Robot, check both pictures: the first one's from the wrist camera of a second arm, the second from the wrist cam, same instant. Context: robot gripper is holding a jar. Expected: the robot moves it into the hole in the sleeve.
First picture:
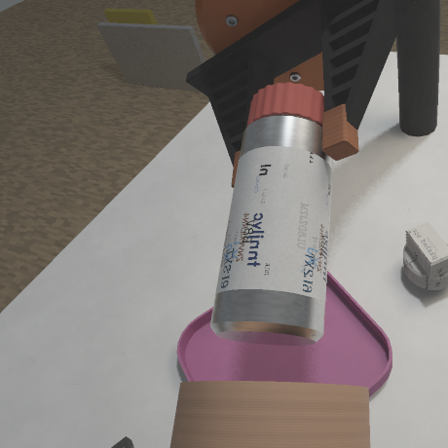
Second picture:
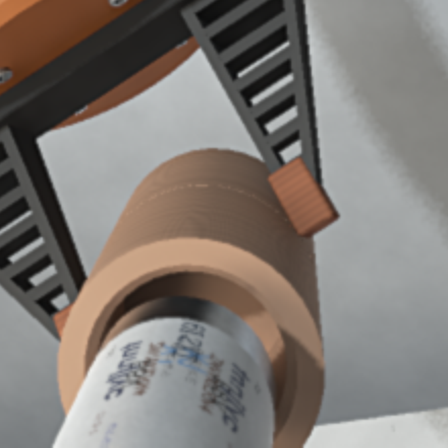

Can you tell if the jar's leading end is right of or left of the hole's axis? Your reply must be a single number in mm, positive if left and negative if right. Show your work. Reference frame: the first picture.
Leading end at [266, 339], hole at [276, 386]
Gap along the axis ≈ 11.5 mm
Pushed straight in, it lands at [262, 385]
Its miss has a component of 13.4 px left
Scale that way ≈ 3.8 px/mm
Offset = 13.4 / 3.8 = 3.5 mm
So: 3.5

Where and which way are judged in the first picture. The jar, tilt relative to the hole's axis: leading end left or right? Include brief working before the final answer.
Leading end at [266, 339]
50 mm back along its center line: [284, 178]
If it were straight, that would be at [278, 178]
The difference has a component of 5.7 px right
At about 3.06 px/mm, that's 5.7 / 3.06 = 1.9 mm
Its back end leans asin(1.9 / 50) = 2° that way, so its leading end points left
So: left

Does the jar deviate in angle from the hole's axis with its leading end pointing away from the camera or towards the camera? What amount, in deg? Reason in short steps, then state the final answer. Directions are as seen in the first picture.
Leading end at [266, 339]
50 mm back along its center line: [284, 178]
If it were straight, that would be at [278, 178]
The difference has a component of 1.2 px towards the camera
At about 1.45 px/mm, that's 1.2 / 1.45 = 0.8 mm
Its back end leans asin(0.8 / 50) = 1° that way, so its leading end points away from the camera
So: 1 degree away

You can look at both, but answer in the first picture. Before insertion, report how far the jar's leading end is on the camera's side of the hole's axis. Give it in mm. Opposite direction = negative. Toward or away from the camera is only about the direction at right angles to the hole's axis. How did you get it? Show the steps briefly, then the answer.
The first picture: leading end at [266, 339], hole at [276, 386]
The second picture: leading end at [185, 380], hole at [190, 371]
Let g be the gap along the axis, d the offset away from the first picture's camera, and s the offset to the right in the first picture
s ≈ -3.5 mm
In the first picture it looks 11.6 mm out along the axis: 1.0 g - 0.04 d = 11.6
In the second picture it looks -0.4 mm across the axis (right is positive): 0.81 d - 0.59 s = -0.4
Solving: g = 11.5 mm, d = -3.0 mm
So: 3.0
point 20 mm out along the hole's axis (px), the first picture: [281, 310]
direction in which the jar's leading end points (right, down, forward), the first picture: [-0.06, 0.89, -0.46]
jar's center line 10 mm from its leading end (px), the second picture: [176, 415]
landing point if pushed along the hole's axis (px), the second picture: [193, 346]

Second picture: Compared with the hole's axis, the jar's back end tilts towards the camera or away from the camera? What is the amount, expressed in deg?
1 degree away

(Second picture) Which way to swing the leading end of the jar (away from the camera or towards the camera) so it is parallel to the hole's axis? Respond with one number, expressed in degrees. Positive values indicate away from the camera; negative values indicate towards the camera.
1
